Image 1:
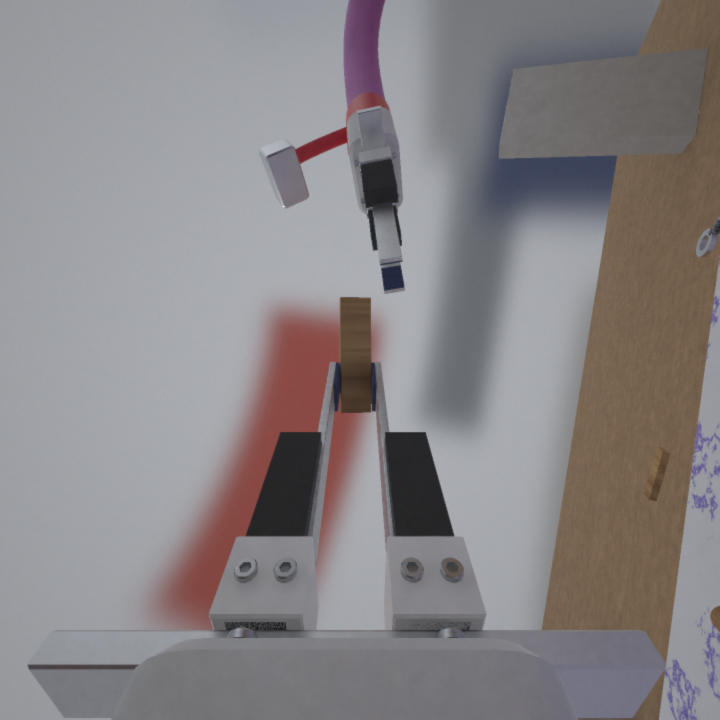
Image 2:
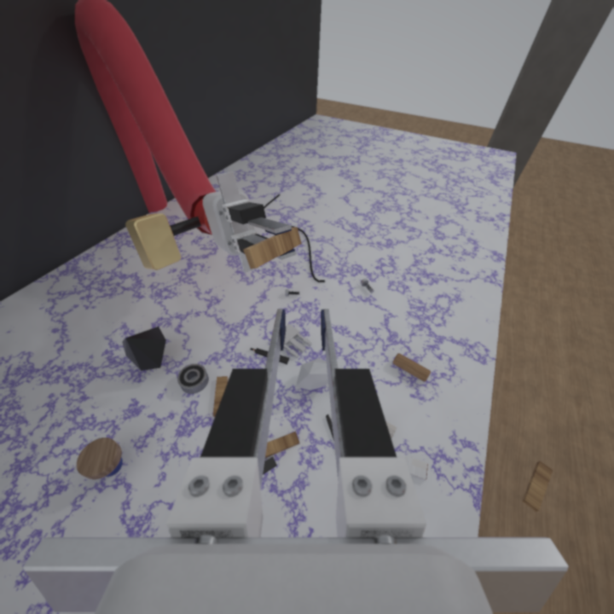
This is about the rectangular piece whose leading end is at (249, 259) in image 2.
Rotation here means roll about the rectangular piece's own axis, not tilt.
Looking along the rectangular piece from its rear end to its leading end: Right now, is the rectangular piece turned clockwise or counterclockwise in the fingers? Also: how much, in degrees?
clockwise, 7.6°

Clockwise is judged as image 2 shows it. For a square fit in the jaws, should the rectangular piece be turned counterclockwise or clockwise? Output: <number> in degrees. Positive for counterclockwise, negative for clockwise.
-7.6

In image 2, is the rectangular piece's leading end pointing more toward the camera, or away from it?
toward
